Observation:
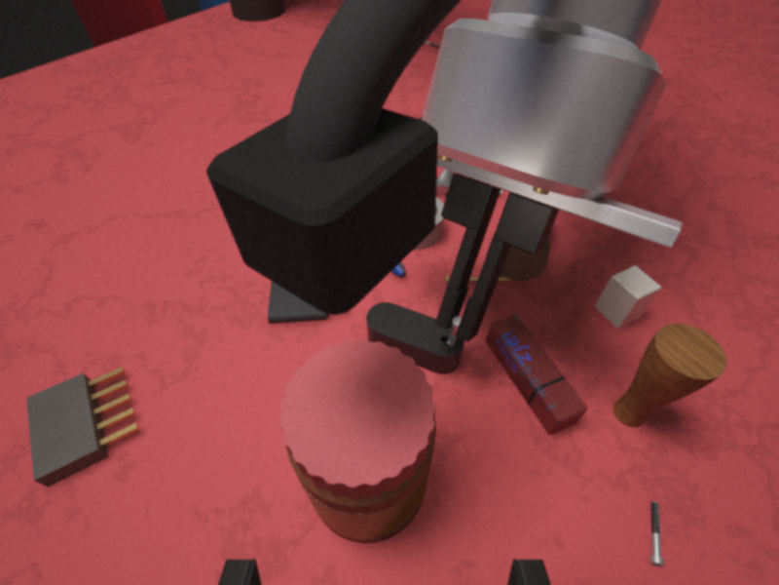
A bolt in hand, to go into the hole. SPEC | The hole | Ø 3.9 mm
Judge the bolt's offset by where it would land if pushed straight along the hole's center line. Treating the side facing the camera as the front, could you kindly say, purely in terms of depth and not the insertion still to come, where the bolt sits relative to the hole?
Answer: In front of it

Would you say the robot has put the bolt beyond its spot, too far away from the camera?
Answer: No

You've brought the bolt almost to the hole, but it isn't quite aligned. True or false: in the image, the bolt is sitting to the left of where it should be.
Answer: False

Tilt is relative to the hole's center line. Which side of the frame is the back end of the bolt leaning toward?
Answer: Right

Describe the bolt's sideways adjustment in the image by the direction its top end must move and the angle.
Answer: Left, 3°

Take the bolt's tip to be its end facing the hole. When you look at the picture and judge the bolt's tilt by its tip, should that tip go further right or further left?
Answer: The tip should go further right.

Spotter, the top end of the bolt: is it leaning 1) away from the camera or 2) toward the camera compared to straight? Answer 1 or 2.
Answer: 2
